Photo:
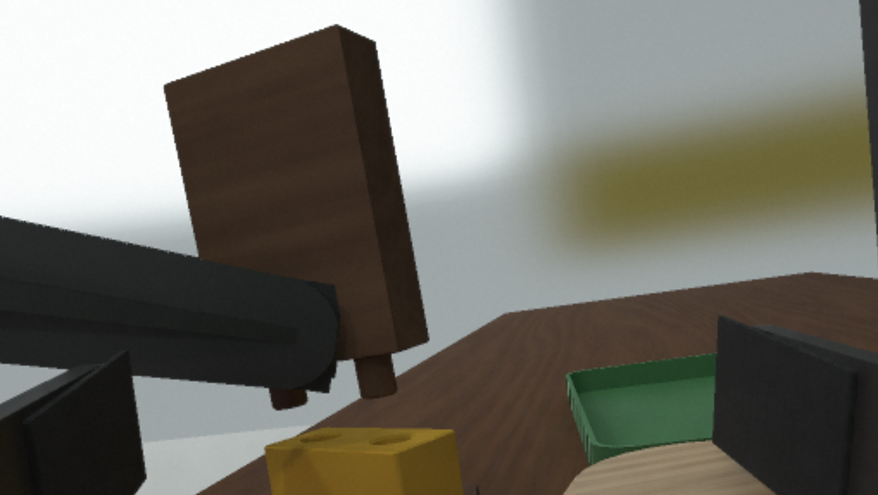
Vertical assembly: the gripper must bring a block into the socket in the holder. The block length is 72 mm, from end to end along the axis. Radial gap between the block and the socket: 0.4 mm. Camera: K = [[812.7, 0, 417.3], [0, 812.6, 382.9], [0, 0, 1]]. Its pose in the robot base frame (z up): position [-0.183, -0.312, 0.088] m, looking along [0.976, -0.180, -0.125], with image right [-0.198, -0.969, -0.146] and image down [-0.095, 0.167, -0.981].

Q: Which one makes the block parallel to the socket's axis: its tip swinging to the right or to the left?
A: Left
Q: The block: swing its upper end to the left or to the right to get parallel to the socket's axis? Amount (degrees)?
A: Right, 2 deg
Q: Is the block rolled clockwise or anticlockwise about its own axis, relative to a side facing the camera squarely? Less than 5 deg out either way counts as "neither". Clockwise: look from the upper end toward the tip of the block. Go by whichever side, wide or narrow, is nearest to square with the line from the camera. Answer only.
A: Clockwise
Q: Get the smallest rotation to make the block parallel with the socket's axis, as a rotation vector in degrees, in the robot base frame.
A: [2, -1, 0]
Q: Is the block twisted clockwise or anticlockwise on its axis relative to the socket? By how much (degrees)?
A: Anticlockwise, 18 deg
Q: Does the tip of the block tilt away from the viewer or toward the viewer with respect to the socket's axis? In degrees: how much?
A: Toward, 1 deg
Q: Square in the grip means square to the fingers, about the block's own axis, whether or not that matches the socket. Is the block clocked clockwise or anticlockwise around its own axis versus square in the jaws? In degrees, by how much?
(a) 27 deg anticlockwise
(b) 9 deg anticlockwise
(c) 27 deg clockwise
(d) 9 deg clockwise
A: c
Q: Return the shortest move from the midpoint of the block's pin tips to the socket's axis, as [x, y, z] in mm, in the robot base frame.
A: [1.5, -3.4, 0.0]
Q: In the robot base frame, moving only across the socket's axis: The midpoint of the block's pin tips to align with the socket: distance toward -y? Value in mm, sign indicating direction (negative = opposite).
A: 3.4
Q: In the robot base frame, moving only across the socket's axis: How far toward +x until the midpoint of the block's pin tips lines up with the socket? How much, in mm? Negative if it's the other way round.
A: 1.5
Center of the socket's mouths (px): [355, 438]
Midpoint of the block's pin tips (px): [334, 401]
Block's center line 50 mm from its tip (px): [288, 168]
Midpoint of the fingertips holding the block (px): [339, 336]
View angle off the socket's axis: 80 deg
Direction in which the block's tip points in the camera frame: [0.18, 0.98, 0.12]
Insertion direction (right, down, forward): [0.15, 0.98, 0.12]
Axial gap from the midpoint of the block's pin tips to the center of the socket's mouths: 9.0 mm
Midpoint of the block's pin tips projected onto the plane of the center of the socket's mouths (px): [340, 442]
